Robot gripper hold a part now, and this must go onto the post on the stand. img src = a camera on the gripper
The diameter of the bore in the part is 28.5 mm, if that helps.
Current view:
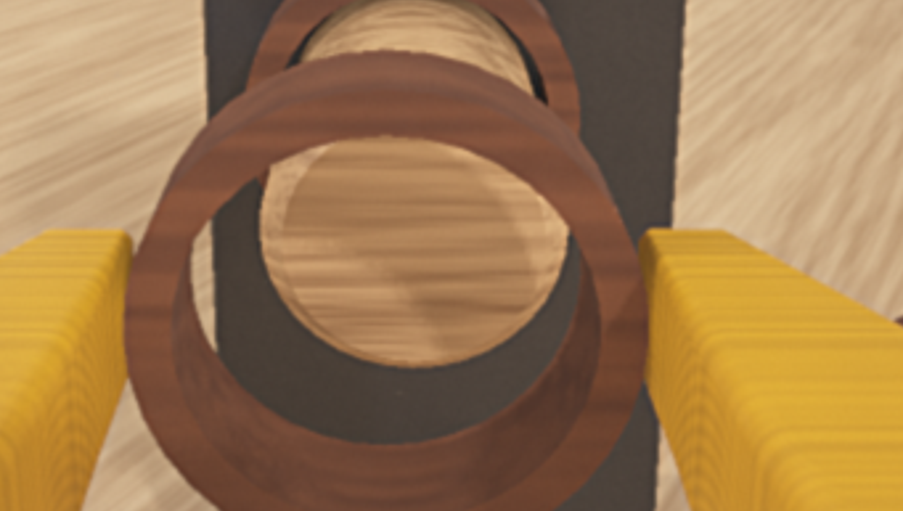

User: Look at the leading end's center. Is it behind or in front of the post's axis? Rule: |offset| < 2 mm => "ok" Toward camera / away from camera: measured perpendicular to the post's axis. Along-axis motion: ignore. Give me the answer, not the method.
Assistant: in front

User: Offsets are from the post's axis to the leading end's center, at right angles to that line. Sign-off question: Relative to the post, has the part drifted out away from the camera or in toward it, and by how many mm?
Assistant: In toward the camera, 2.6 mm

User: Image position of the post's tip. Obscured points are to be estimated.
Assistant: (413, 243)

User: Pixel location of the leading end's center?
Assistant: (386, 274)

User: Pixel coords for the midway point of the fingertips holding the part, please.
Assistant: (386, 289)

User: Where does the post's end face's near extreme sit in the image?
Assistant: (414, 119)

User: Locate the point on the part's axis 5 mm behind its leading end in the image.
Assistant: (386, 313)

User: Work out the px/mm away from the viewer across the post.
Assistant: 11.2

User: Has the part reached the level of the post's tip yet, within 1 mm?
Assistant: no

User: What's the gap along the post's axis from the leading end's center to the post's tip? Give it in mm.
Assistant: 8.8 mm

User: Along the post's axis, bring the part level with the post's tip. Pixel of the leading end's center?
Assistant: (387, 214)

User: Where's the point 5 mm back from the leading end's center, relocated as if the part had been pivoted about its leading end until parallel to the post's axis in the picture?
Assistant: (385, 314)
